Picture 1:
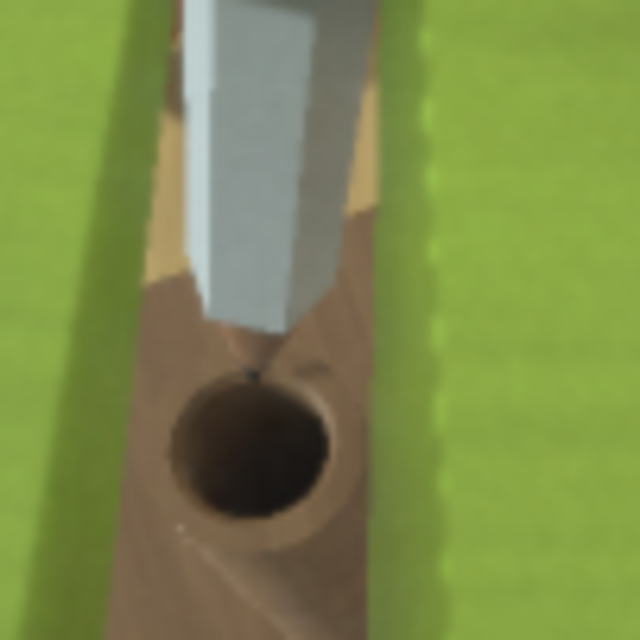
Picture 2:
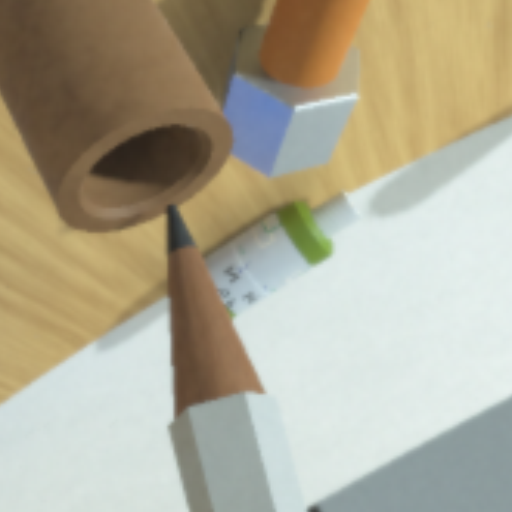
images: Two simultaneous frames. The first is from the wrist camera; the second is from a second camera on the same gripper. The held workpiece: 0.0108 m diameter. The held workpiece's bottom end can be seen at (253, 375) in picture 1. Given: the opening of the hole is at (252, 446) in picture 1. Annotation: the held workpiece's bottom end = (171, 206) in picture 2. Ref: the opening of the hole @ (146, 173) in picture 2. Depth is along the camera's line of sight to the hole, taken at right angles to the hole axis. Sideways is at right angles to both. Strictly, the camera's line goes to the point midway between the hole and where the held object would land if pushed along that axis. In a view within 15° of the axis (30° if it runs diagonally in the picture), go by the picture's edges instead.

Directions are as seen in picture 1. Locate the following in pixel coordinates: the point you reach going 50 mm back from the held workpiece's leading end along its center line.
(272, 93)

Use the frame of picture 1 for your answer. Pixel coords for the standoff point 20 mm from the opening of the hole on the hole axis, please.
(195, 368)

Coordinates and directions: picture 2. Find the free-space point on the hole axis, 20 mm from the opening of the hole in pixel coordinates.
(234, 335)

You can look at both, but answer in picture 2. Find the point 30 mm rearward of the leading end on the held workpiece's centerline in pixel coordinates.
(239, 481)

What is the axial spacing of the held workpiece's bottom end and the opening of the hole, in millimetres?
1.5 mm

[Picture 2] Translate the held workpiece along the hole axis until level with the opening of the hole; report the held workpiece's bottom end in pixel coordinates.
(165, 196)

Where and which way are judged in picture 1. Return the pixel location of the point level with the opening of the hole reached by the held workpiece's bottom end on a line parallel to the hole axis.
(257, 380)

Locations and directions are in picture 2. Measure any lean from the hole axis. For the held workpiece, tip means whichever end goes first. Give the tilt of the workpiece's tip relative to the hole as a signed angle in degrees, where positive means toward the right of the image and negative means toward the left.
+13°

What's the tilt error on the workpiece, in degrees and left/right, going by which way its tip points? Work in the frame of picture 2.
13° right

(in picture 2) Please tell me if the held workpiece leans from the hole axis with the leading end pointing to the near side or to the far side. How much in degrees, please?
near side, 3°

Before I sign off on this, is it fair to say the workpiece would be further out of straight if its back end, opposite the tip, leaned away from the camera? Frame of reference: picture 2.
Yes

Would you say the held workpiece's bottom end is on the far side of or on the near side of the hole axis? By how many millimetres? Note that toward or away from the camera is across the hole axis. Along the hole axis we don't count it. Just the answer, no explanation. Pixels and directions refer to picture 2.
far side, 5.8 mm
